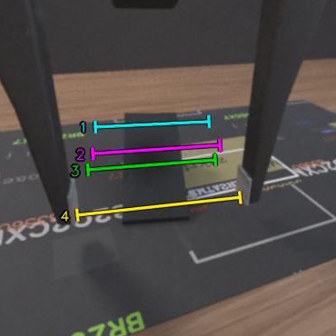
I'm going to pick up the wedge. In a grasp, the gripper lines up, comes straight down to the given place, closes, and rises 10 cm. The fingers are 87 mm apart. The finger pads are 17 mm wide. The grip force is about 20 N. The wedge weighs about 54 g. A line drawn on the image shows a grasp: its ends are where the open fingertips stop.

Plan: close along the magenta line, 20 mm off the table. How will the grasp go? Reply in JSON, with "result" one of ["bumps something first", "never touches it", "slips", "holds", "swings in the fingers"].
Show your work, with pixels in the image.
Open fingertips: [92, 153] and [219, 145]
Way in: clear.
The fingers overlap it by 12 mm from their tips.
Width at the pads: 37 mm
Once gripped, the pads press on it head-on.
Weight: about 54 g
Center of mass: [152, 160], 4 mm horizontally from the middle of where it's gripped
The pads can hold that.
Answer: {"result": "holds"}
